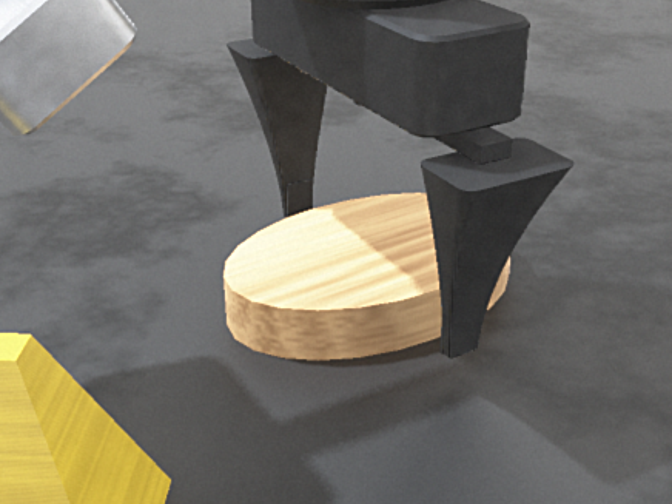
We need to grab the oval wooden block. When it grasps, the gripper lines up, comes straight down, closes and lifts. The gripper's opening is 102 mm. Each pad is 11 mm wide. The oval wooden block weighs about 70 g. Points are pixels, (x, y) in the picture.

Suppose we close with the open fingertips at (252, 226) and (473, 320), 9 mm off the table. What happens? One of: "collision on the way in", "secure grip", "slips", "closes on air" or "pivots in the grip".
secure grip
